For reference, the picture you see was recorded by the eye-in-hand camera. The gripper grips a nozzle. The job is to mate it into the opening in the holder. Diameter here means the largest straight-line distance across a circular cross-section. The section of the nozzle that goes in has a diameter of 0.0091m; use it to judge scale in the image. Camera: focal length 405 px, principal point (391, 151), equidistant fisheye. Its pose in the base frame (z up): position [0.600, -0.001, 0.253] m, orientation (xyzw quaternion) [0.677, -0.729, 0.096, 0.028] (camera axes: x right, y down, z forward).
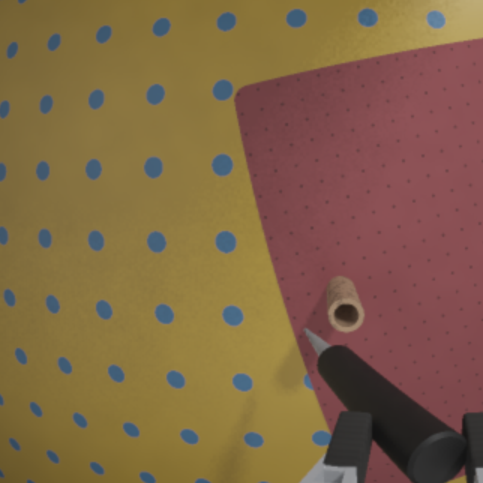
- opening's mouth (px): (346, 315)
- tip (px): (305, 329)
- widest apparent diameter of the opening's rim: 25 px
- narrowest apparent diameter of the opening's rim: 24 px
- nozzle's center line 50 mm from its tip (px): (333, 360)
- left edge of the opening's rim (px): (333, 315)
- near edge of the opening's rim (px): (345, 303)
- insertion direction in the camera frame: [-0.17, 0.10, 0.98]
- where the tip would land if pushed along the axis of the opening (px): (305, 328)

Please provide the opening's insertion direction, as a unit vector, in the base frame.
[0.00, 0.00, -1.00]

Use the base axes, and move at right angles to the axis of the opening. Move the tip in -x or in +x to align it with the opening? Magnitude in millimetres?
+x, 5.1 mm

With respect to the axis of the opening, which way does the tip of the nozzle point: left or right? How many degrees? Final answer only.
left, 15°

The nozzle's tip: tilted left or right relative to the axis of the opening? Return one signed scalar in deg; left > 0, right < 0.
15

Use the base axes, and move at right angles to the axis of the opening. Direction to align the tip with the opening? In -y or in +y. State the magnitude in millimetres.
-y, 21.7 mm

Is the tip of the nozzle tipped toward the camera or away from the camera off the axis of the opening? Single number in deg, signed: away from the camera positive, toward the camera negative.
4

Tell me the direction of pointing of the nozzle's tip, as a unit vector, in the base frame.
[-0.04, 0.26, -0.96]

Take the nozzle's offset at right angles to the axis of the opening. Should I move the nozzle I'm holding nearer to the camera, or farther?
I should move it nearer.

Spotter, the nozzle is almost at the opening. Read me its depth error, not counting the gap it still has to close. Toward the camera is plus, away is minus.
-6.4 mm
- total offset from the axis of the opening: 22.3 mm
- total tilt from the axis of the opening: 15°
